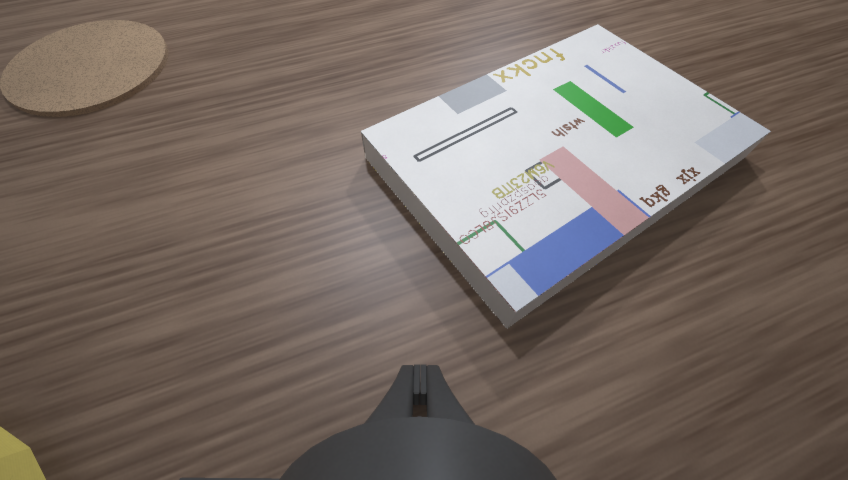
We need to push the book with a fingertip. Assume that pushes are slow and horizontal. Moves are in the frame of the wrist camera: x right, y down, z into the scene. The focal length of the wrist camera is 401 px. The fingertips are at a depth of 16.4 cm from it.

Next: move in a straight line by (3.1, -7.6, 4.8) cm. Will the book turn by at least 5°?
Yes.

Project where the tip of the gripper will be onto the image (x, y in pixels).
(480, 196)
